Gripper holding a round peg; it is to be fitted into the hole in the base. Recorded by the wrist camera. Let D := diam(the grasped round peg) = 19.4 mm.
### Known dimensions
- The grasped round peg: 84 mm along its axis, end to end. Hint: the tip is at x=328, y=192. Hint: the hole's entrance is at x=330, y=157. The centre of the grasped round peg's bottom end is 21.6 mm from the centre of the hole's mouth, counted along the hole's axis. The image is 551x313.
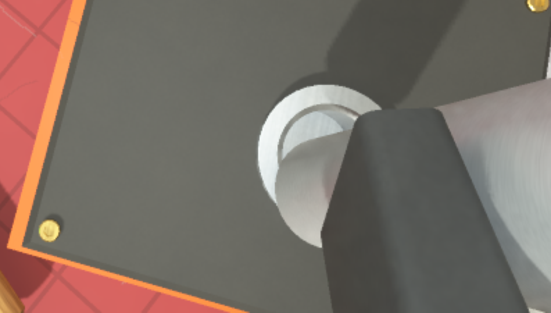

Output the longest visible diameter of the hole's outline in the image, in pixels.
98
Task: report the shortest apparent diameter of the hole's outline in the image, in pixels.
91
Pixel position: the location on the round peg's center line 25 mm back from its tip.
x=378, y=193
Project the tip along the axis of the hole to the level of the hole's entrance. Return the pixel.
x=300, y=180
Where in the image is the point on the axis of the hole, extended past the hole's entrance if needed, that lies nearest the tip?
x=362, y=165
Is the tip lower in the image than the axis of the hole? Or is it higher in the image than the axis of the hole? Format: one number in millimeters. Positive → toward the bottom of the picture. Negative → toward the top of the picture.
5
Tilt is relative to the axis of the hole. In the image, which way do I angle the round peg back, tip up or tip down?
Tip up
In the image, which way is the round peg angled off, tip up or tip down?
Tip down
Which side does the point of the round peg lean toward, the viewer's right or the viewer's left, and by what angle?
The viewer's left, 2.1°
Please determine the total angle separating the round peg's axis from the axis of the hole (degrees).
6.6
